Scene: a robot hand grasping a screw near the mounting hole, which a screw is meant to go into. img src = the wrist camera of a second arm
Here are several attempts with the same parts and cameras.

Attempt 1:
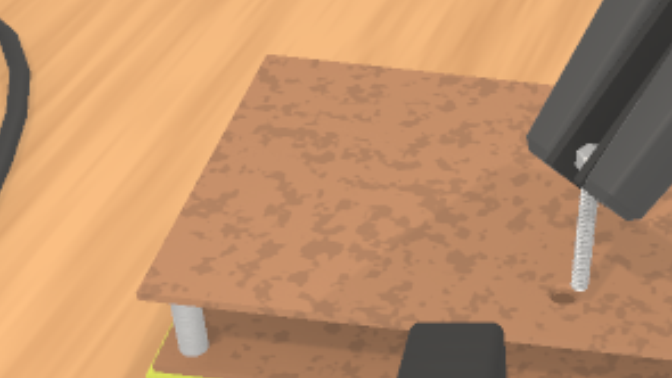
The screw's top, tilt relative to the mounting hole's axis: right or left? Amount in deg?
right, 2°
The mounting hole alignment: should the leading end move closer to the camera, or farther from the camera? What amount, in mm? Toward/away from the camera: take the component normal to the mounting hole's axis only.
farther, 2.8 mm
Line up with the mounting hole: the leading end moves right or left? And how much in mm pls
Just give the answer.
left, 2.6 mm
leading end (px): (579, 286)
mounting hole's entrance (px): (563, 293)
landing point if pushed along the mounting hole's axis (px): (578, 305)

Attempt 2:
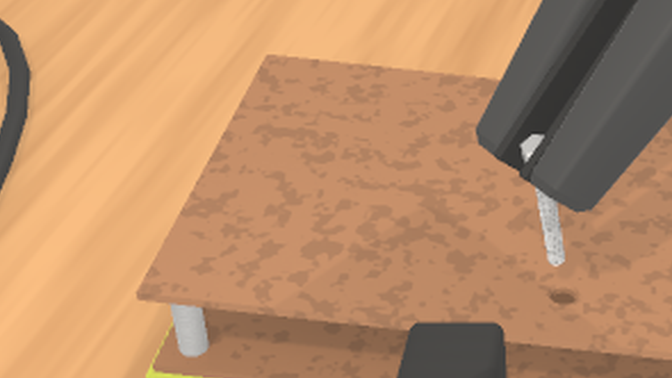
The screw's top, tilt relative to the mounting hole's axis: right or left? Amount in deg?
left, 8°
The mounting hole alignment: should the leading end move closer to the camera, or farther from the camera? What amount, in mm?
closer, 1.6 mm
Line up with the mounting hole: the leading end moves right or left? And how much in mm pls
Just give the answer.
right, 1.4 mm
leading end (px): (556, 259)
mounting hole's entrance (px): (563, 293)
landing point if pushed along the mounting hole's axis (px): (555, 287)

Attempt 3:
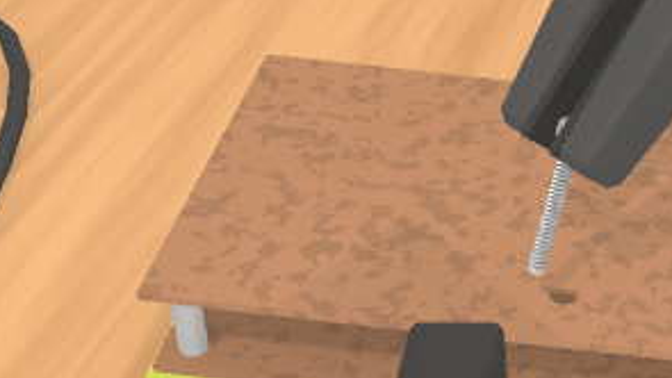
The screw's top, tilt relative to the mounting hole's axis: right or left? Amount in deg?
right, 12°
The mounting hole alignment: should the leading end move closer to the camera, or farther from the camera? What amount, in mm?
farther, 4.4 mm
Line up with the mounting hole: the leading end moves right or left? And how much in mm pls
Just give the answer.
right, 4.8 mm
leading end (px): (535, 270)
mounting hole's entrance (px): (563, 293)
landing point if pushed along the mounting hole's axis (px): (534, 310)

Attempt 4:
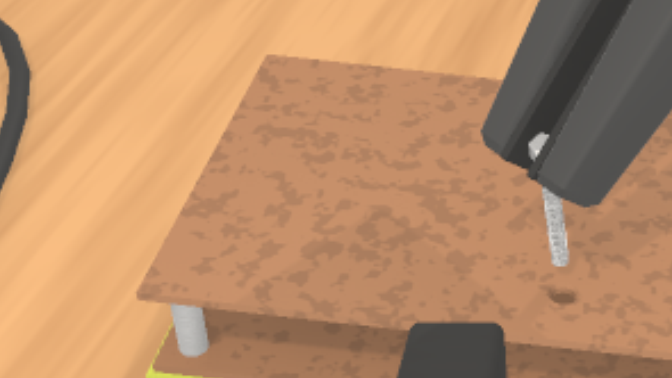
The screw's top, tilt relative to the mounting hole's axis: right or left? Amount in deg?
left, 7°
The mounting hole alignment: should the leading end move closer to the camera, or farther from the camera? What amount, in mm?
closer, 4.4 mm
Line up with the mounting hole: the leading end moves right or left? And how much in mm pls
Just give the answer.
right, 0.8 mm
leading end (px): (560, 261)
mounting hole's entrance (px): (563, 293)
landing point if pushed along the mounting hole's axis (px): (559, 276)

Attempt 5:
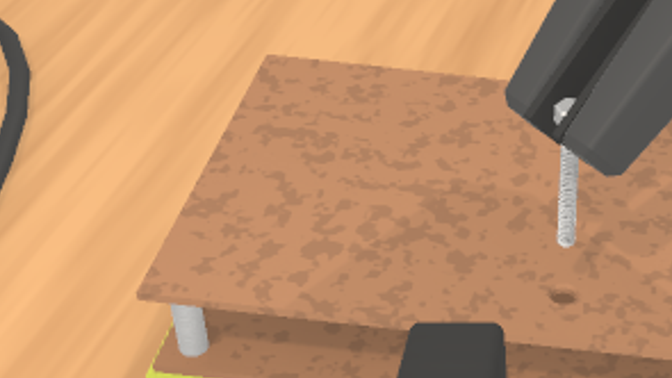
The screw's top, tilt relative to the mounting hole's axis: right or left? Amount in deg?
0°
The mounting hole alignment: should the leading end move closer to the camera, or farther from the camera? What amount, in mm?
0.0 mm
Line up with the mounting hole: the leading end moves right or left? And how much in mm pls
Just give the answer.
0.0 mm
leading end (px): (565, 241)
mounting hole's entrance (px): (563, 293)
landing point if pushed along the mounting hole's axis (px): (563, 293)

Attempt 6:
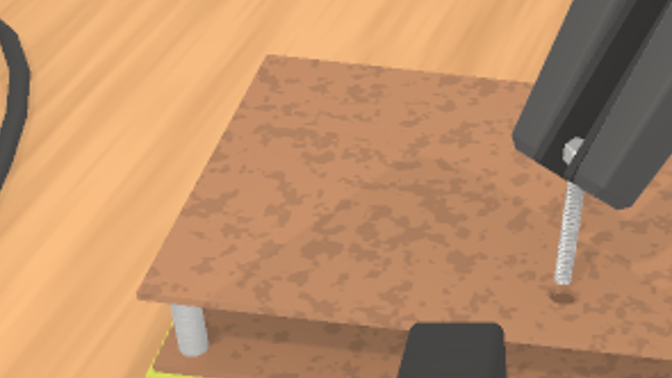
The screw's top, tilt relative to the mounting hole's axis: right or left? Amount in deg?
right, 4°
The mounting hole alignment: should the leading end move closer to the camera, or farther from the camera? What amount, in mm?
closer, 1.1 mm
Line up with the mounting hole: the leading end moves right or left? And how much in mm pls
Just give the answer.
right, 0.3 mm
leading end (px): (562, 280)
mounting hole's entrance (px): (563, 293)
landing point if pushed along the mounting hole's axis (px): (562, 289)
